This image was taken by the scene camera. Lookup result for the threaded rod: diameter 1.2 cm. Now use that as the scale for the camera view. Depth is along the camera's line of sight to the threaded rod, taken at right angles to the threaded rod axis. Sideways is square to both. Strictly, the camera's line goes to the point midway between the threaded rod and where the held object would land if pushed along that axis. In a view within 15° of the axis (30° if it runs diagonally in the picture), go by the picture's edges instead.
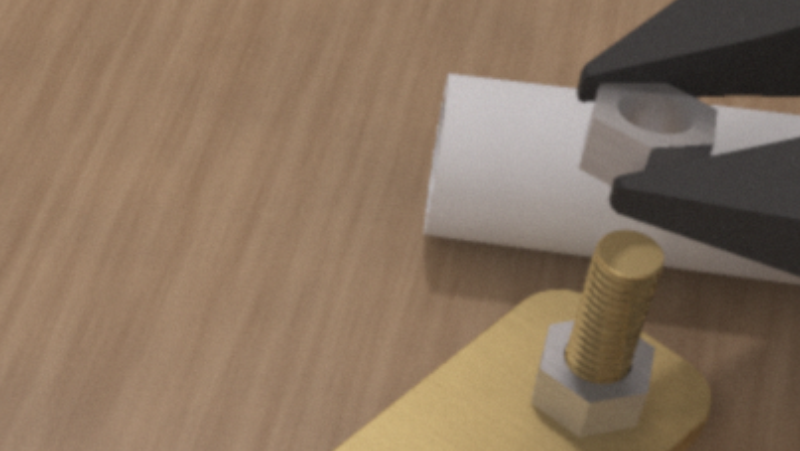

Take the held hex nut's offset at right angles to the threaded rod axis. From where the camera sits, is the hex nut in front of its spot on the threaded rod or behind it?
behind
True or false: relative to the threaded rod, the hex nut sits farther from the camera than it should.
True
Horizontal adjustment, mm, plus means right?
2.7 mm
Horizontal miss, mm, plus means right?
-2.7 mm
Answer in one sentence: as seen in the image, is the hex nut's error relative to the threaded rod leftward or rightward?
Its error is leftward.
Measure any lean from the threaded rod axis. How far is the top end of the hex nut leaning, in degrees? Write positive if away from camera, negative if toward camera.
+12°
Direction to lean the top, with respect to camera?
Toward the camera.
